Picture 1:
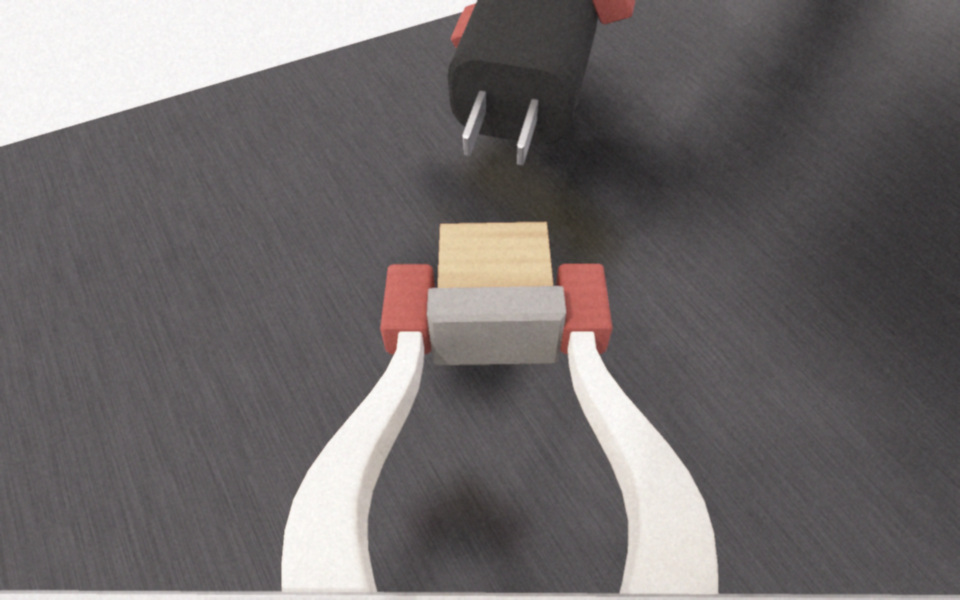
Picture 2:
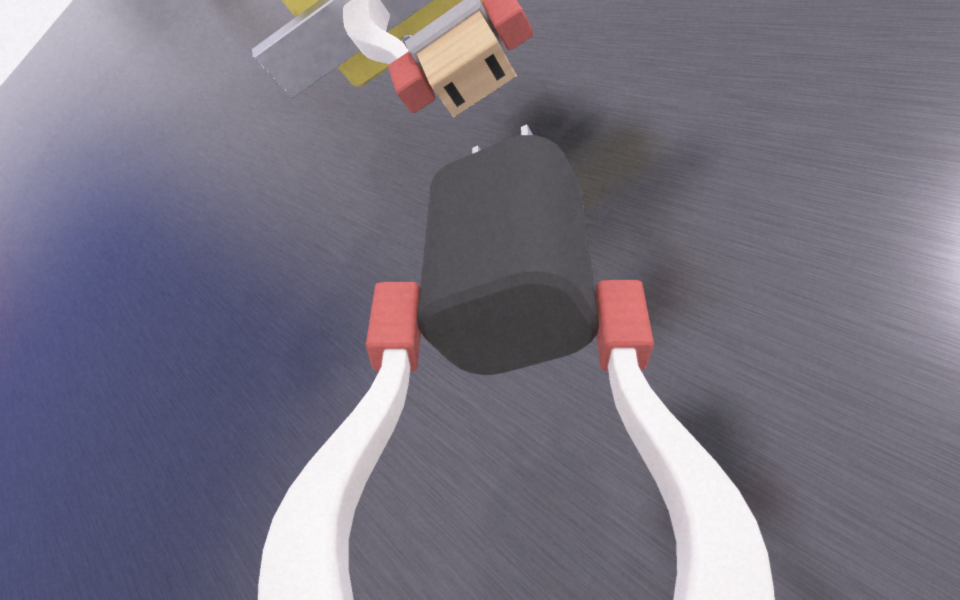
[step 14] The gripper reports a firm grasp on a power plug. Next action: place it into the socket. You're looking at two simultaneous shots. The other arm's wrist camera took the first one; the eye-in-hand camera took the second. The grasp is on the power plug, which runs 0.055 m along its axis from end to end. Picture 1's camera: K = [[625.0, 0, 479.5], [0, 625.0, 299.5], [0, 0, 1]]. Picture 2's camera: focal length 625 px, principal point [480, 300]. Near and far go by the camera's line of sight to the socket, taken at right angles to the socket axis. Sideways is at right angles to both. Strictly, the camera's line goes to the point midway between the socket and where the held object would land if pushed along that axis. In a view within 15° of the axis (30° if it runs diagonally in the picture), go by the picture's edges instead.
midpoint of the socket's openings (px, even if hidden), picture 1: [493, 243]
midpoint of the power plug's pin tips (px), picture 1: [492, 151]
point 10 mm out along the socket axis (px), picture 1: [492, 208]
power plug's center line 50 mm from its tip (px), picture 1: [538, 16]
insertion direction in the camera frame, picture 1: [0.01, 0.79, -0.61]
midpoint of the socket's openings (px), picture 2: [474, 81]
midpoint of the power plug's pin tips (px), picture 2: [505, 145]
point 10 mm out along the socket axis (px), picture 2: [485, 101]
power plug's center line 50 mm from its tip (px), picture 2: [507, 312]
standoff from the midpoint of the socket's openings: 28.4 mm
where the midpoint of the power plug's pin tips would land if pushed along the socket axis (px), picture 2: [472, 82]
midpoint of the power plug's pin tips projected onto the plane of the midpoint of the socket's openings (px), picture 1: [496, 243]
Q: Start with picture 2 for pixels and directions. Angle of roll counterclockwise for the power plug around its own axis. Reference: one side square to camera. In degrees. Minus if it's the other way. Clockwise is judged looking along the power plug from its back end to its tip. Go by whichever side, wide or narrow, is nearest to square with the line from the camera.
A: 26
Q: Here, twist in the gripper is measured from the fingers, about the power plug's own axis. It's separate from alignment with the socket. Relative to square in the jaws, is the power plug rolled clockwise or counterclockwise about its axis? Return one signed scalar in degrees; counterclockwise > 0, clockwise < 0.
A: 26
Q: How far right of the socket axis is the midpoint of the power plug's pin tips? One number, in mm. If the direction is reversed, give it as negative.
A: -0.6
